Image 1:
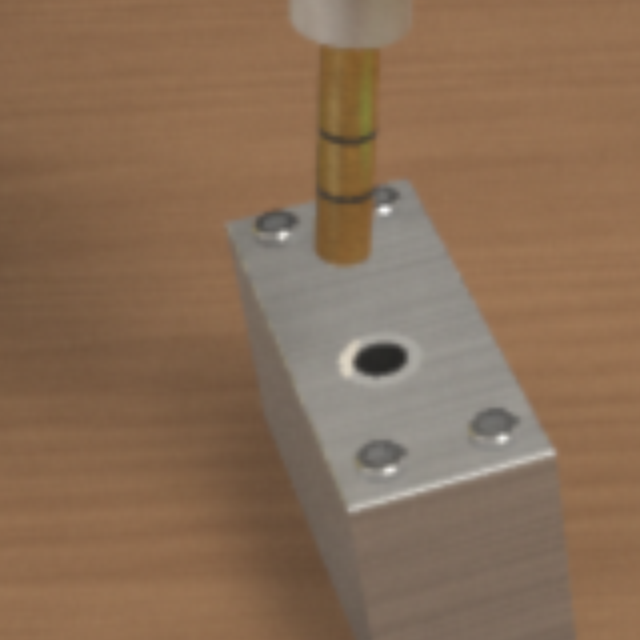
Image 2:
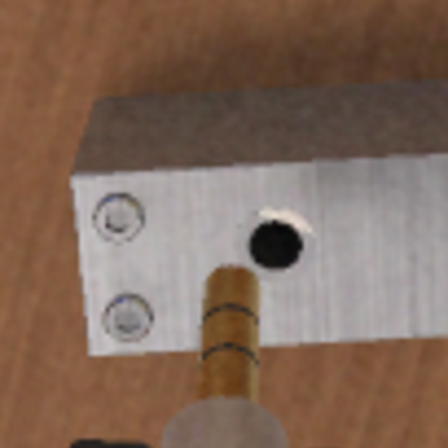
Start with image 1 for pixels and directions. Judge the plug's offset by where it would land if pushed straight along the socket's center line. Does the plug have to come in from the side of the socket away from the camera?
No

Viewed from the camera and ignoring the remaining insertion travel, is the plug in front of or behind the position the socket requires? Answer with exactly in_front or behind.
in_front

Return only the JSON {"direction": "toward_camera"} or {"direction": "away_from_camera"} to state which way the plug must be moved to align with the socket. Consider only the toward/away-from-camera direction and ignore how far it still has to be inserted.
{"direction": "away_from_camera"}

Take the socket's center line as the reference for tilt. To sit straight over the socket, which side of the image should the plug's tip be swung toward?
Right

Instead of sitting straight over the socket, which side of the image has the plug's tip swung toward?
Left

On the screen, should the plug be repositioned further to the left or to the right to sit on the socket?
It should be repositioned further to the right.

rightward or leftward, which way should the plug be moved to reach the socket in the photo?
rightward
